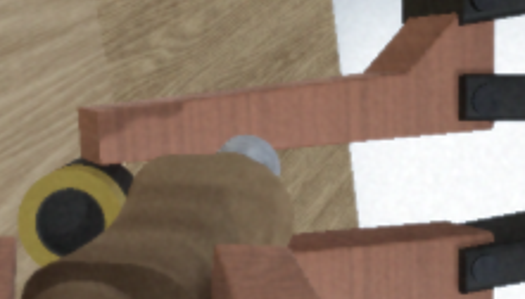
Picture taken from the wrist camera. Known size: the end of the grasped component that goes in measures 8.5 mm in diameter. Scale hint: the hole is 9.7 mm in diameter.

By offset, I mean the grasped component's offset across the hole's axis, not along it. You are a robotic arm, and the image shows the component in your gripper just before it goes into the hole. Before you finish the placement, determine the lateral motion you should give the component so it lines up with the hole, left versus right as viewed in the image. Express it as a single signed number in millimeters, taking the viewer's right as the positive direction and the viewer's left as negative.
-26.2 mm
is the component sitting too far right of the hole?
yes
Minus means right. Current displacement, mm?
-26.2 mm
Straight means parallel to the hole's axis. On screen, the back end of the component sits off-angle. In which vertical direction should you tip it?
Up
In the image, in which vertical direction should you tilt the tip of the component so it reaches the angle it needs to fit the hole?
Down
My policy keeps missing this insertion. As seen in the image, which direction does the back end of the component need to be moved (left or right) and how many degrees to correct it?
Right, 16 degrees
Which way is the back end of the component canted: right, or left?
It's canted left.
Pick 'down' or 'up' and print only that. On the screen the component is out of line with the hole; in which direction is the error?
up
